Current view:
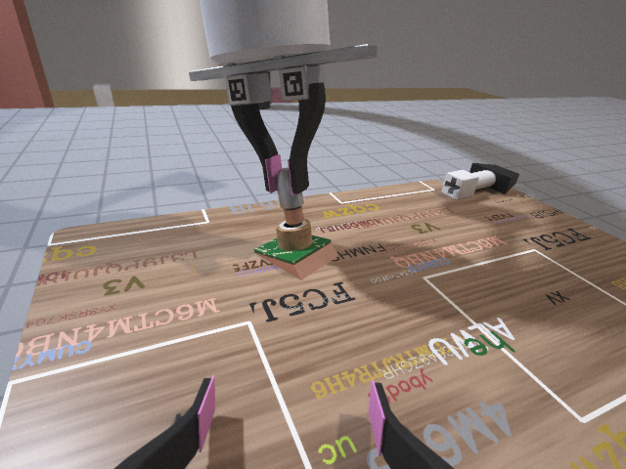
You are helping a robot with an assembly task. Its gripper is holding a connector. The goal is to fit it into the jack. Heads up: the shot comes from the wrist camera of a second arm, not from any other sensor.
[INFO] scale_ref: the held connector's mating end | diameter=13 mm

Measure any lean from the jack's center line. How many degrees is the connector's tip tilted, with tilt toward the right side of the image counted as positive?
3°
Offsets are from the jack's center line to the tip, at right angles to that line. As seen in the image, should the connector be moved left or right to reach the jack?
Left
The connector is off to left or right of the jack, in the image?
Right
